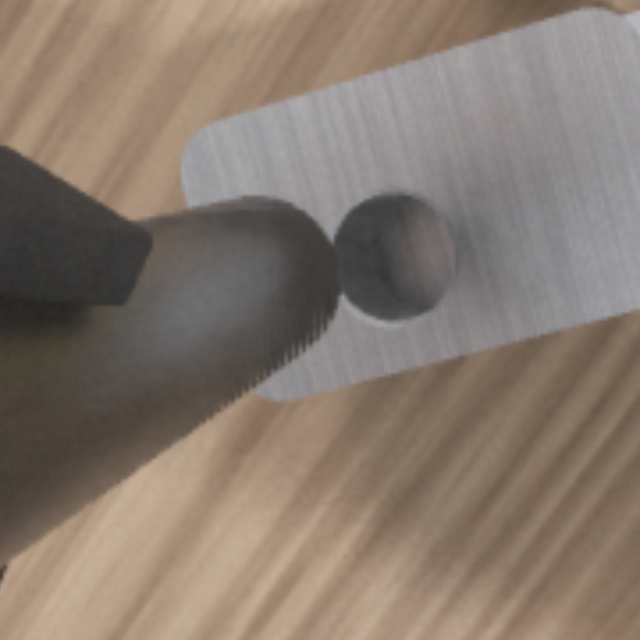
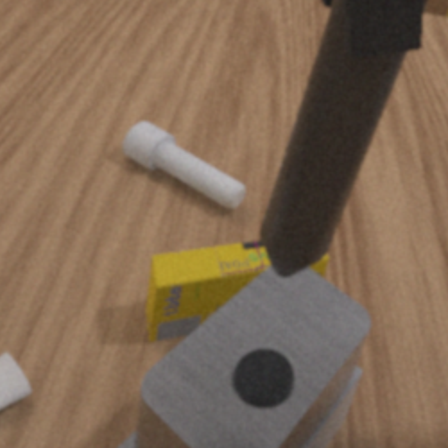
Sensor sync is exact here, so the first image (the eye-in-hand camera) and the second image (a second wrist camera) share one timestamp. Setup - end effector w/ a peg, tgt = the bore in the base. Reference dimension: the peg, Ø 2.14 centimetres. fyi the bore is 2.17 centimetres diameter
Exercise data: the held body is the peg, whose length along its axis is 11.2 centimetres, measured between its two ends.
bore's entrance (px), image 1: (391, 258)
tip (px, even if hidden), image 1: (282, 269)
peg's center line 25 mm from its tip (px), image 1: (230, 292)
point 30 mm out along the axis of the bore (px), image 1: (348, 266)
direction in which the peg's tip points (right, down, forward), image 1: [0.15, -0.18, 0.97]
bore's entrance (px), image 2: (264, 374)
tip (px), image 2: (284, 266)
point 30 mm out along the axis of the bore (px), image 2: (280, 316)
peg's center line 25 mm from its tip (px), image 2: (306, 206)
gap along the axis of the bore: 54 mm
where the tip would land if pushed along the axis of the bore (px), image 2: (256, 377)
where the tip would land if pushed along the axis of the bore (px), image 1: (374, 253)

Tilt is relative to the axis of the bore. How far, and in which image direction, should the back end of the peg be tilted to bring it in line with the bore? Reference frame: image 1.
2° to the left

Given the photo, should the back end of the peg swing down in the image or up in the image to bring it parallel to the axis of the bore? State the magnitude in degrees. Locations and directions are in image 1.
3° up

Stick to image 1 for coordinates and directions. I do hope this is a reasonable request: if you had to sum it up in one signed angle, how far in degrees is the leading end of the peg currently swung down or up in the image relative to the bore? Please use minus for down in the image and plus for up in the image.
+3°

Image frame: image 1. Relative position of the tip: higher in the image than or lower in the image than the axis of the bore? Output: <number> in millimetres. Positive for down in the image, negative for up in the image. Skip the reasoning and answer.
-1
